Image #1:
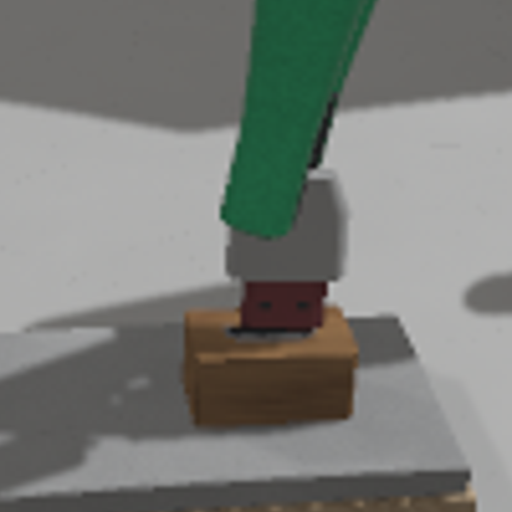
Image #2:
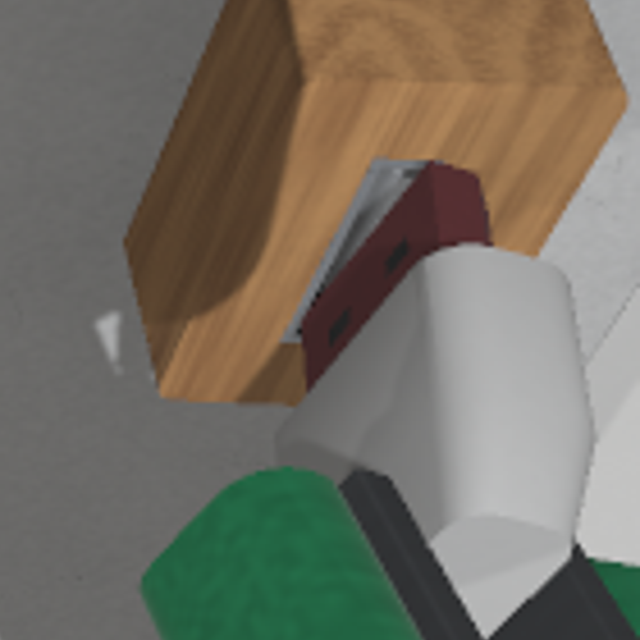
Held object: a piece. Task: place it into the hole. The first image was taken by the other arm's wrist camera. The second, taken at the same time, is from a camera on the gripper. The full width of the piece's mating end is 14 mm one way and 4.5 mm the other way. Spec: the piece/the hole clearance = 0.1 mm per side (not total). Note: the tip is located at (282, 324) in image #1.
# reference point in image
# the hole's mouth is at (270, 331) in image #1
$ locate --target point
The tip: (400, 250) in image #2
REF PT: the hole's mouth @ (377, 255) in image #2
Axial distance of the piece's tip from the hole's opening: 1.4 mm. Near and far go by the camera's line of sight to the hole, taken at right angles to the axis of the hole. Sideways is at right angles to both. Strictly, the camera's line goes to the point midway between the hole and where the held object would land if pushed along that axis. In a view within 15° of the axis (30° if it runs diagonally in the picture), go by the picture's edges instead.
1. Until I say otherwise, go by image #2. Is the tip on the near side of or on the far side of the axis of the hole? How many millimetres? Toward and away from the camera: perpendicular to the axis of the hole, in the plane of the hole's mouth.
1.5 mm to the near side
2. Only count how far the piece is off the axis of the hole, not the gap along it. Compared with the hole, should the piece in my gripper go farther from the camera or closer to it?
It should go farther from the camera.
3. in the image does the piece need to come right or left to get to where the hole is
left
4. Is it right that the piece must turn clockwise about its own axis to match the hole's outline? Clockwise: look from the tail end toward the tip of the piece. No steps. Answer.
no
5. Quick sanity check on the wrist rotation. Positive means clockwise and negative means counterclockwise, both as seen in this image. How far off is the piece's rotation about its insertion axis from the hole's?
9°
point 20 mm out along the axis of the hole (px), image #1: (279, 224)
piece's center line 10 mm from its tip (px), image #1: (285, 268)
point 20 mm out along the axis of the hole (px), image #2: (463, 519)
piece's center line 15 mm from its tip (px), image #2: (422, 442)
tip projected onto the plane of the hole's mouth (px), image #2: (394, 233)
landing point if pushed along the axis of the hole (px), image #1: (282, 332)
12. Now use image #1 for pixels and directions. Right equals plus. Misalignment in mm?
1.9 mm
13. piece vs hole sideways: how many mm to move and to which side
1.9 mm, left
